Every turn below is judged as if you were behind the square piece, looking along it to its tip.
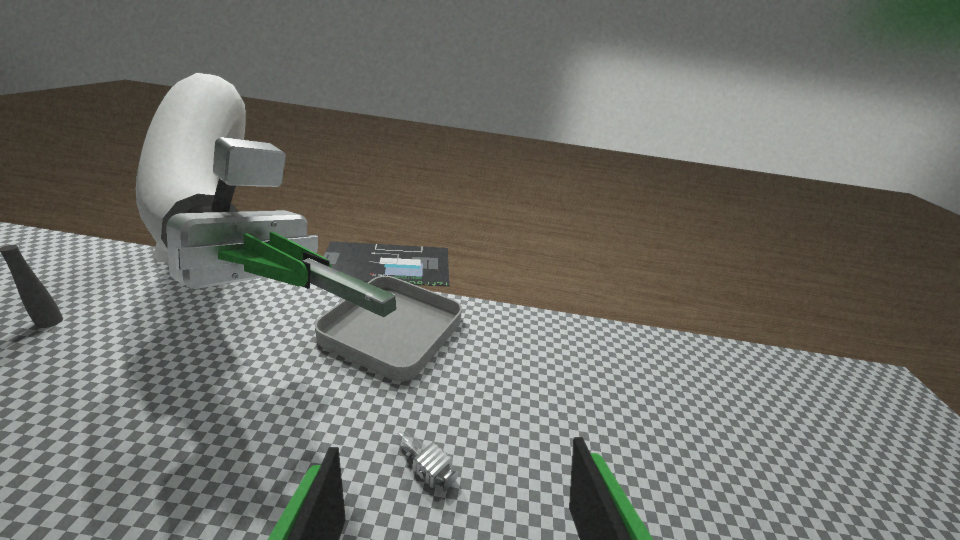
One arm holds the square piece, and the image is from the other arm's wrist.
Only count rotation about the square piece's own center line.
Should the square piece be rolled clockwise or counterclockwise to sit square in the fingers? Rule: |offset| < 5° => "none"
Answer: counterclockwise
